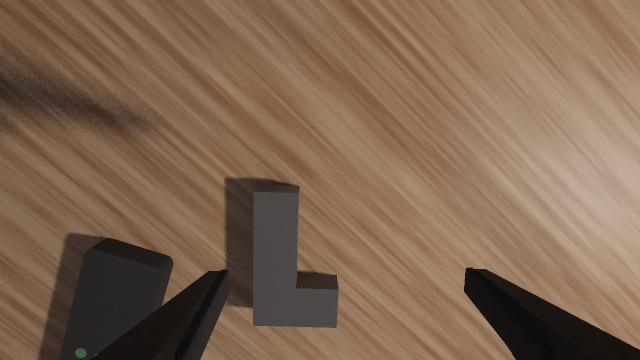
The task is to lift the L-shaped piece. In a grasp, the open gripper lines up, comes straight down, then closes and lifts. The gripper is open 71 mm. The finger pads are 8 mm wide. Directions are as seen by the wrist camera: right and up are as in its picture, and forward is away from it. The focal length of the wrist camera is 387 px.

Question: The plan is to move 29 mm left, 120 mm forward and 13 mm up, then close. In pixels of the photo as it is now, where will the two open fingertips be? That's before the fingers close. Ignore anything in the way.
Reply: (228, 207) and (344, 207)

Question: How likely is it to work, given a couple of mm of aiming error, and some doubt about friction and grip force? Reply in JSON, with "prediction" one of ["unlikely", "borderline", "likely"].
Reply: {"prediction": "likely"}

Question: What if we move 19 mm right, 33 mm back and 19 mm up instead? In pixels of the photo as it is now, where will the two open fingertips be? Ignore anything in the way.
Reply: (281, 231) and (608, 230)

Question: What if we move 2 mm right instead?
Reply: (236, 281) and (470, 279)

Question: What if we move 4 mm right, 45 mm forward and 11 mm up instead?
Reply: (264, 226) and (433, 225)

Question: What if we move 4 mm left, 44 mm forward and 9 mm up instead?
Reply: (244, 230) and (414, 229)
